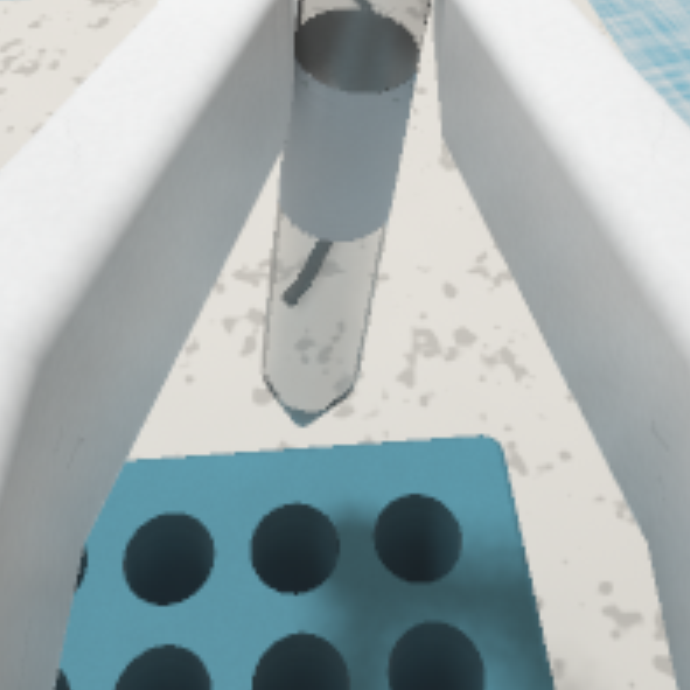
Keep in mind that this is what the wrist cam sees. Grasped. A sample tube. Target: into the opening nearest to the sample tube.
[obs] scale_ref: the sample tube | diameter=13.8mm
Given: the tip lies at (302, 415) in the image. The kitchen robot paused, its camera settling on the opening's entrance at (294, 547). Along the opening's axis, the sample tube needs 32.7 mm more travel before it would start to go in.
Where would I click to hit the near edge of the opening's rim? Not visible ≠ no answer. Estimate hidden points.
(294, 594)

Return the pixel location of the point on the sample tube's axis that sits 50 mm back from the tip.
(338, 177)

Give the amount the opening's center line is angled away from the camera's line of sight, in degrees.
28 deg

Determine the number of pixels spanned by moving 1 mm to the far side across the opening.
6.4

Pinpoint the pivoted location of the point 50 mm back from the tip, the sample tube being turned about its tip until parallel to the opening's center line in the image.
(304, 167)

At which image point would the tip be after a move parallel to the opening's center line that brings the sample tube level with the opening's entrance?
(301, 536)

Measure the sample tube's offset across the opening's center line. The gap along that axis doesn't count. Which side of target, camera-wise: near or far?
Far.

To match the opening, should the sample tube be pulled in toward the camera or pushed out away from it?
Pulled in

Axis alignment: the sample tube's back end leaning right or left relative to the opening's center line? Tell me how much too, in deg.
right, 5 deg

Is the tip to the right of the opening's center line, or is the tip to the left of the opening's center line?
right

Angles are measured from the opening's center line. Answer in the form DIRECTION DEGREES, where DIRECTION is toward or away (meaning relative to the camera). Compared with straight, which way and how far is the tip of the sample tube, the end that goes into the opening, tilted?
away 2

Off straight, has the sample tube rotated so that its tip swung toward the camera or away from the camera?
Away from the camera
